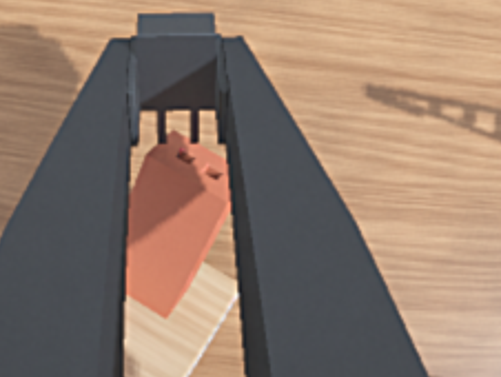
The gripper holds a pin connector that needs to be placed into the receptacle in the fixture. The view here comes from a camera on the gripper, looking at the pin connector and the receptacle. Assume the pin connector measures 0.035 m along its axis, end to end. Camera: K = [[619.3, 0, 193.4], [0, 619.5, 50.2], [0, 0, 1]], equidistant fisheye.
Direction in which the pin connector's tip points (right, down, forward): [0.00, 0.82, 0.58]
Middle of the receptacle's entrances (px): [199, 163]
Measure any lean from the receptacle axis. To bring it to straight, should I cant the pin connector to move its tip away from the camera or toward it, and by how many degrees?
Tip toward the camera, 11.9°
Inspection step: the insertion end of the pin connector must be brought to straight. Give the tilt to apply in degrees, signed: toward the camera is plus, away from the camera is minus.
11.9°
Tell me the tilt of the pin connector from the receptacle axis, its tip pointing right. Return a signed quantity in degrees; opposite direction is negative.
16.6
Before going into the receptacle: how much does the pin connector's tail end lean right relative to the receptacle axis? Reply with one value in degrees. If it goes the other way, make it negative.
-16.6
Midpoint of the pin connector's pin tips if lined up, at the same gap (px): [203, 154]
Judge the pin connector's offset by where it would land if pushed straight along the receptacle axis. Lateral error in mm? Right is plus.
-7.1 mm
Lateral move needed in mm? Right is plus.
7.1 mm
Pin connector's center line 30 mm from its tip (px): [176, 40]
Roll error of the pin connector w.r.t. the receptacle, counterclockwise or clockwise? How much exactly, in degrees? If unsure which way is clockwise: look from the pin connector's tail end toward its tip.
Counterclockwise, 28.8°
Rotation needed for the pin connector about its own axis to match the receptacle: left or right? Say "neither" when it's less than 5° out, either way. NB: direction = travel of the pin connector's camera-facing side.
Left
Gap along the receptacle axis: 3.2 mm
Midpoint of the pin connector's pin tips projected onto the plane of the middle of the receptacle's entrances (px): [174, 150]
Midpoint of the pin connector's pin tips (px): [178, 140]
